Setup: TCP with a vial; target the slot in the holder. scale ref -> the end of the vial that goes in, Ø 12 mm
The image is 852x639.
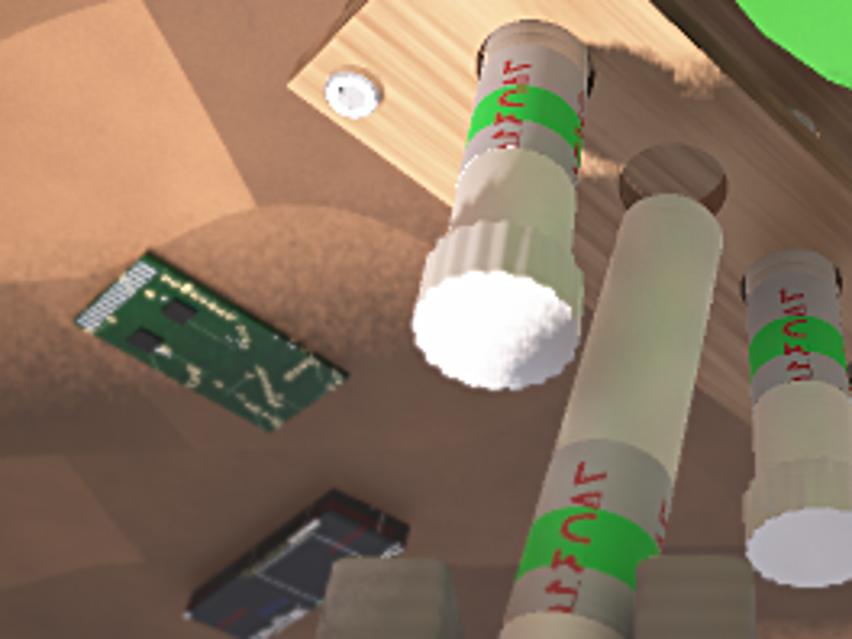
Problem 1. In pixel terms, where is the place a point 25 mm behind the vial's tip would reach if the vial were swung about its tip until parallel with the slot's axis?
(671, 386)

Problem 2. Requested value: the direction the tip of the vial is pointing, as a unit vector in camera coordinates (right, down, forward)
[0.15, -0.71, 0.69]

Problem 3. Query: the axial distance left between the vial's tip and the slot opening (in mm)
11 mm

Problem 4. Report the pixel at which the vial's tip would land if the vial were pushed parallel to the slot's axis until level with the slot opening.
(673, 174)

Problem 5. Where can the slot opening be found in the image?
(673, 188)

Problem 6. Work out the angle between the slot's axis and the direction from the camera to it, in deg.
38°

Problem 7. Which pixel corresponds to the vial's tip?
(672, 230)

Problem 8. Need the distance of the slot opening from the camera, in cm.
15.6 cm

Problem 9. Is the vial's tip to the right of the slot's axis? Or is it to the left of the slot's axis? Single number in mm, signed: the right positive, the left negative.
0

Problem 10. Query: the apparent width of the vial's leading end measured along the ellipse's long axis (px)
93 px

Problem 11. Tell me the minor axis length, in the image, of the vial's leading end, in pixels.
70 px

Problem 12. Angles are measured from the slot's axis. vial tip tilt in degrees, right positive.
9

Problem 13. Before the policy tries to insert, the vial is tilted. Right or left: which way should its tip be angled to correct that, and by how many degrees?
Left, 9 degrees

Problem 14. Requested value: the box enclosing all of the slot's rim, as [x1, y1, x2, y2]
[619, 143, 727, 230]

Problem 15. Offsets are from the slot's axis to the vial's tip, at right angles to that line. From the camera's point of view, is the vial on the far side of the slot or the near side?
The near side

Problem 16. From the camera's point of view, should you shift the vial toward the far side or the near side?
The far side
